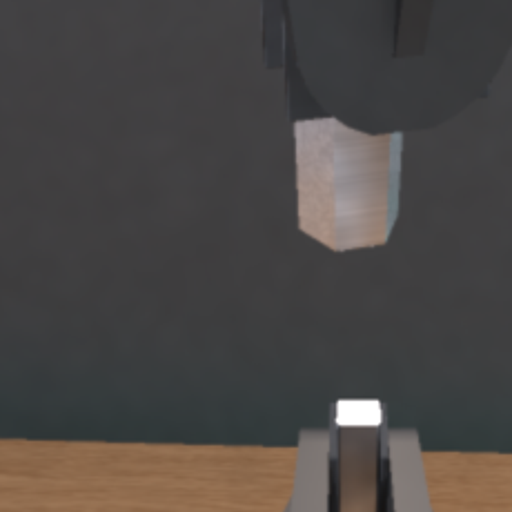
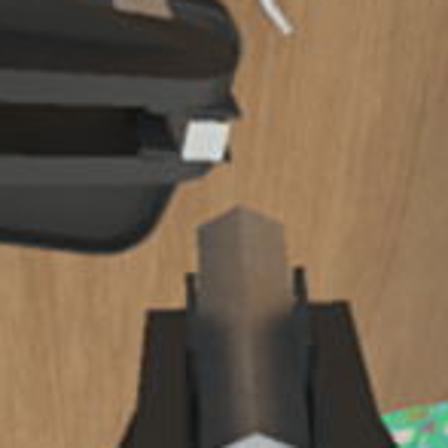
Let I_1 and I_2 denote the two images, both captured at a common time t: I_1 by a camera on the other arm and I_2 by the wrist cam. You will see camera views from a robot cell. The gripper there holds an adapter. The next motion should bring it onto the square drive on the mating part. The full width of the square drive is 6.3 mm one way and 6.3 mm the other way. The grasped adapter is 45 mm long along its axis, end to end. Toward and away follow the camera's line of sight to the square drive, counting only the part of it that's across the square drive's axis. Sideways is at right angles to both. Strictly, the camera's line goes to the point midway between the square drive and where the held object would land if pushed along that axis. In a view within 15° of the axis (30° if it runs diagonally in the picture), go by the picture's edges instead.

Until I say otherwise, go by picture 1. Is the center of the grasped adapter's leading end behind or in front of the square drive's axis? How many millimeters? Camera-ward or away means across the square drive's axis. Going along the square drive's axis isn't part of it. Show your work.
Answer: Picture 1: leading end at [348, 223], square drive at [358, 412]
Picture 2: leading end at [240, 245], square drive at [205, 141]
Let g be the gap along the axis, d the offset away from picture 1's camera, and s the offset to the right in picture 1
s ≈ -1.6 mm
In picture 1 it looks 24.3 mm out along the axis: 0.85 g + 0.53 d = 24.3
In picture 2 it looks -1.8 mm across the axis (right is positive): 0.82 d - 0.57 s = -1.8
Solving: g = 30.7 mm, d = -3.3 mm
Final answer: in front, 3.3 mm
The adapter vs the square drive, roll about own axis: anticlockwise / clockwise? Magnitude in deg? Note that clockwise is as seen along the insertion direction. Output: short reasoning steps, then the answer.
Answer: Across its leading end, its midline runs from [302, 230] to [394, 216]
Matched to the square drive, that would run from [301, 223] to [396, 223]
So it's rolled about 14° anticlockwise
Final answer: anticlockwise, 14°
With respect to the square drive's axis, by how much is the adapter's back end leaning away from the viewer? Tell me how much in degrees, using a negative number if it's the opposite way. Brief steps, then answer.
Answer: If it were straight, the adapter would be seen about 70° from end-on
It's seen about 56° from end-on
Its back end leans 70 - 56 = 14° toward the viewer, so its leading end points away from the viewer
Final answer: -14
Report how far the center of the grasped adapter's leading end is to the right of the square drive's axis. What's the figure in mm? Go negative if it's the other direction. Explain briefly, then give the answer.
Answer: Leading end at [348, 223], square drive at [358, 412]
Gap along the axis ≈ 30.8 mm
Pushed straight on, it lands at [348, 424]
Its miss has a component of 10.3 px to the left
Scale that way ≈ 6.57 px/mm
Offset = 10.3 / 6.57 = 1.6 mm
Final answer: -1.6
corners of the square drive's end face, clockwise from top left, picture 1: [337, 401], [378, 401], [379, 423], [337, 423]
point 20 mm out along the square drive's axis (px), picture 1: [360, 291]
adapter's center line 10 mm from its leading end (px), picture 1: [349, 151]
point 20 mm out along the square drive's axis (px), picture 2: [240, 211]
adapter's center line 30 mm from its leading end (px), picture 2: [251, 388]
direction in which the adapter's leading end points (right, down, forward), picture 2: [-0.02, -0.63, 0.78]
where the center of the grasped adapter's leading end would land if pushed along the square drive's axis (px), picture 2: [187, 130]
